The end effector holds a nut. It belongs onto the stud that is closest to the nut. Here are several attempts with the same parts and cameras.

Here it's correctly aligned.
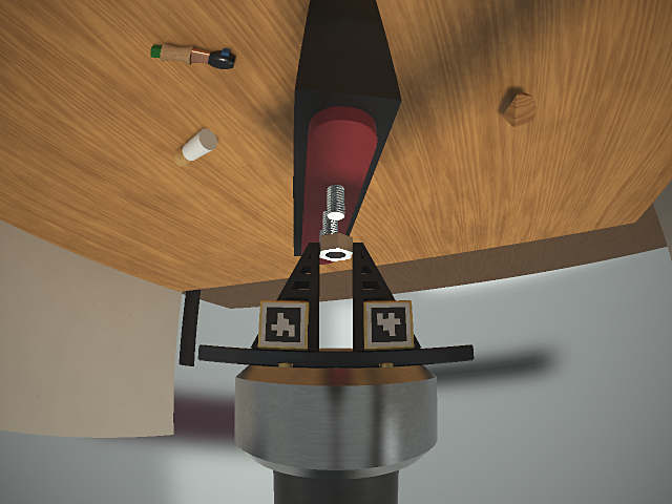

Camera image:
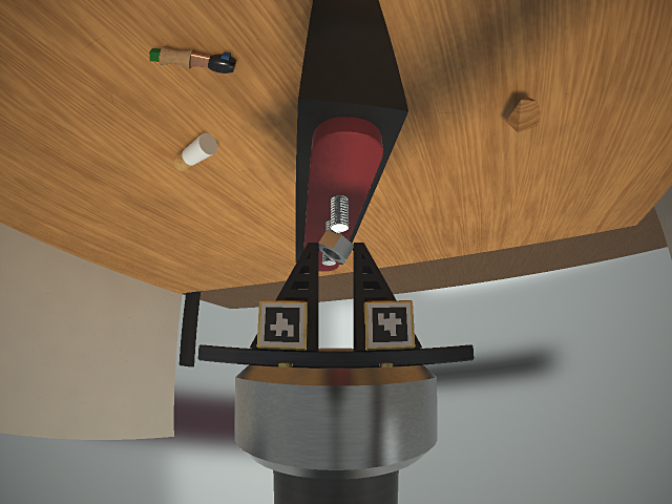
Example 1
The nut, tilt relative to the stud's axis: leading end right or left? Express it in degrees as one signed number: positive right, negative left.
30

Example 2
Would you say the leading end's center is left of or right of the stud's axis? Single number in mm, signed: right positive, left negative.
0

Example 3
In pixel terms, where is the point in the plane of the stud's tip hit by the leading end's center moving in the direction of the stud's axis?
[339, 228]

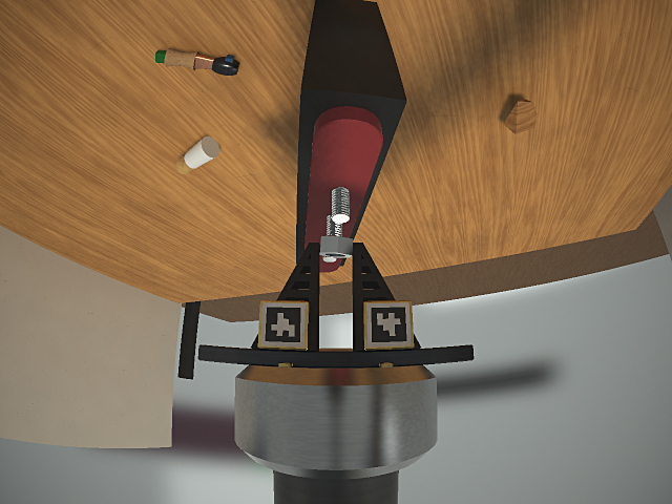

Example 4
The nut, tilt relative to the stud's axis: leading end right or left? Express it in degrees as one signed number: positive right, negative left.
5

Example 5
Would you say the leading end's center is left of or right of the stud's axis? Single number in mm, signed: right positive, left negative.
-2

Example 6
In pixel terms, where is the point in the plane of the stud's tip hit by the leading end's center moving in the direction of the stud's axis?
[336, 219]

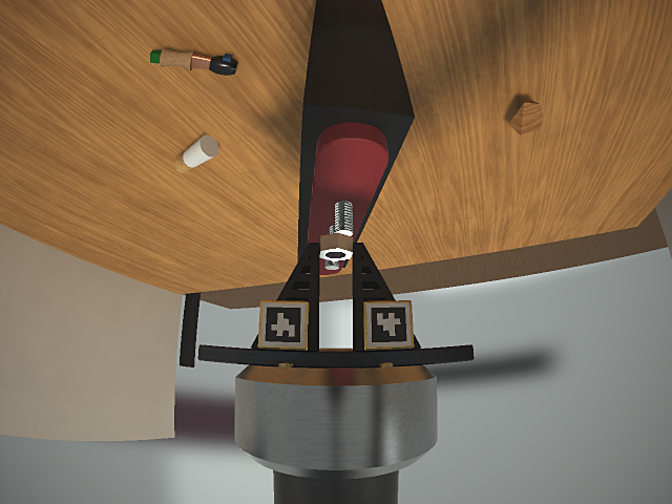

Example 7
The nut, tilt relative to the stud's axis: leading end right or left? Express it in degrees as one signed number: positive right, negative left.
0

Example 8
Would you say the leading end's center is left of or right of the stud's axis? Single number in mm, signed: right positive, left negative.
-3

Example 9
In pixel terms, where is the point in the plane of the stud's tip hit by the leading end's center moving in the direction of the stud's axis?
[335, 233]

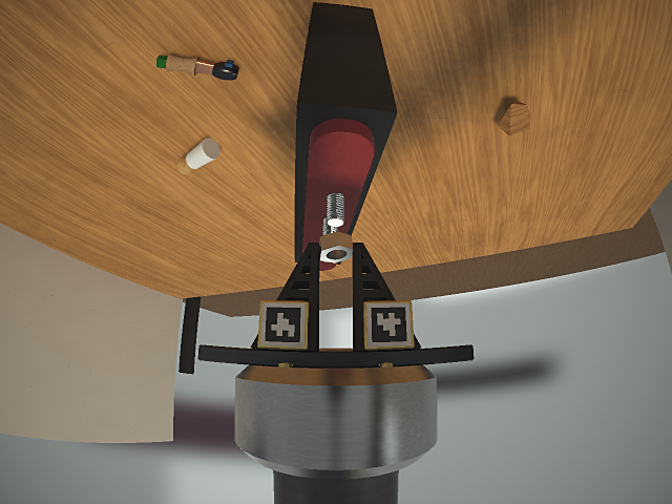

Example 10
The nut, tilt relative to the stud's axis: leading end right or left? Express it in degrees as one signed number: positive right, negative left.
-6

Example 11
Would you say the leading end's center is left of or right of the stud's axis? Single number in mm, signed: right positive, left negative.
0

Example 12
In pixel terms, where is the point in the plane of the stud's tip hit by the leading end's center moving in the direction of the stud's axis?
[334, 215]

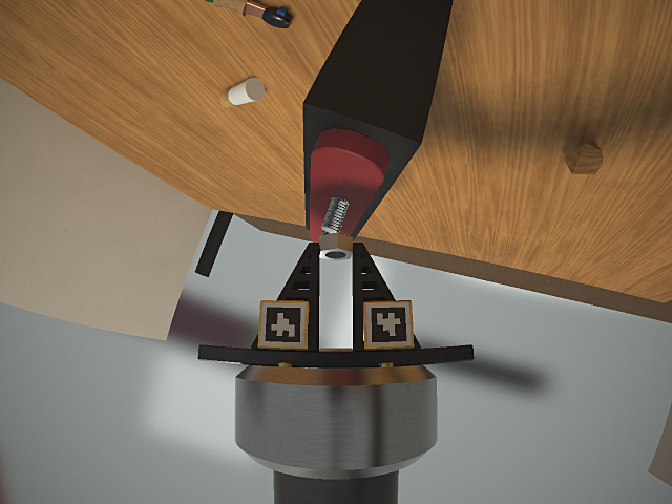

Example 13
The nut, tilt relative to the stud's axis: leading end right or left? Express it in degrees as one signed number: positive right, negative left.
-17

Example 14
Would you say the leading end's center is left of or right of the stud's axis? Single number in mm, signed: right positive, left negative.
4

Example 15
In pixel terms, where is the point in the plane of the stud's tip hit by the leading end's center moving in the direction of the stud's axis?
[337, 233]

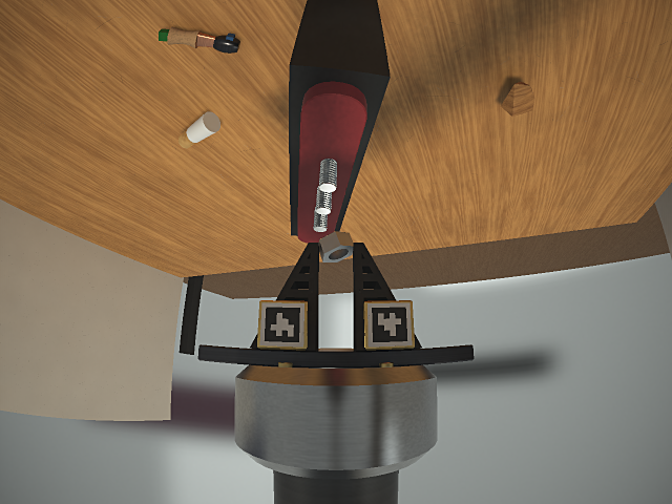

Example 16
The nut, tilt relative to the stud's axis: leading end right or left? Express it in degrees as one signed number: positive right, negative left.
-20

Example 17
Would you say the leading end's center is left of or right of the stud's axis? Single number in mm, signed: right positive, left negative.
3

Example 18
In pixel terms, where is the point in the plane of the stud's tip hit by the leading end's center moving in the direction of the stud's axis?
[335, 189]
